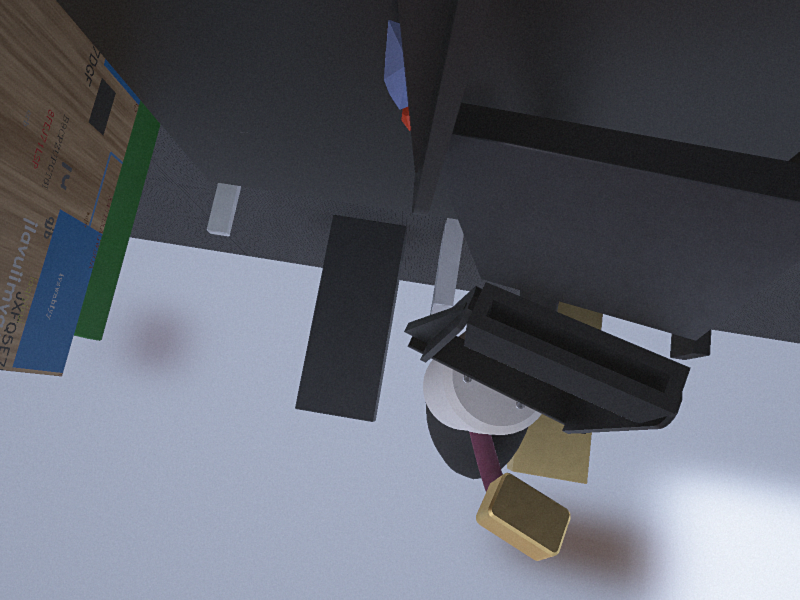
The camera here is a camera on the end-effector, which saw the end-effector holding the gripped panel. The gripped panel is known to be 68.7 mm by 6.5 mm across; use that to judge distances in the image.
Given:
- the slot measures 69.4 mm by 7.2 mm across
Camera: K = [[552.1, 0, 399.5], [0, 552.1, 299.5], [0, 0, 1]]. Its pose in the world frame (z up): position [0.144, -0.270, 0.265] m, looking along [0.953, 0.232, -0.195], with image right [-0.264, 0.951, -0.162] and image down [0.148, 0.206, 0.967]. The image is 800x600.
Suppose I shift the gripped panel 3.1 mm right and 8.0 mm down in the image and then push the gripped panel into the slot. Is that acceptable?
No. Tilt the gripped panel's tail end 10 deg right, pivoting on its leading end. Turn it 5 deg clockwise, as seen from its tail end. Then make that move, and push it straight in.

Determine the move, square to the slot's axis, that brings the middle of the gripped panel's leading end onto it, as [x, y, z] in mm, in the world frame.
[-2.2, 3.9, 7.3]

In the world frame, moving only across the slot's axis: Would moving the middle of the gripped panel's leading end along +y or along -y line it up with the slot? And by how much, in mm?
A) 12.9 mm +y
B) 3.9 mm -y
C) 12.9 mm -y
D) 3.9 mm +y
D

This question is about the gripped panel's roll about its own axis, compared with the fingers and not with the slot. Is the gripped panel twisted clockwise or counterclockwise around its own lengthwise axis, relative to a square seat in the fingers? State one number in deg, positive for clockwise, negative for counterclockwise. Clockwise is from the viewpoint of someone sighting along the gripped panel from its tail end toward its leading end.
15

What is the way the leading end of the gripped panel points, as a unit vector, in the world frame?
[0.86, 0.51, 0.03]

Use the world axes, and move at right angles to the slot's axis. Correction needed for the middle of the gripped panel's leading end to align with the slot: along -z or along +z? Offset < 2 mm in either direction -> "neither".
+z

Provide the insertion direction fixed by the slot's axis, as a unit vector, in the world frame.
[0.93, 0.36, 0.09]
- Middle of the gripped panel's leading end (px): (584, 298)
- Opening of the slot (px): (575, 344)
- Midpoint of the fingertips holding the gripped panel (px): (593, 210)
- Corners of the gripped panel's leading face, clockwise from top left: (487, 262), (701, 320), (695, 340), (481, 279)
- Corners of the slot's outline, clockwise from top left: (493, 299), (670, 375), (664, 393), (485, 316)
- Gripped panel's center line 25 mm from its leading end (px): (590, 275)
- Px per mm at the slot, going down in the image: 2.6
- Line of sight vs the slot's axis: 18 deg
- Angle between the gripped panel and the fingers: 20 deg
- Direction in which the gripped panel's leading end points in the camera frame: [0.25, 0.26, 0.93]
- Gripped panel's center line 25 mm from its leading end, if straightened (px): (605, 272)
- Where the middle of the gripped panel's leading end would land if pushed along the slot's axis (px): (565, 324)
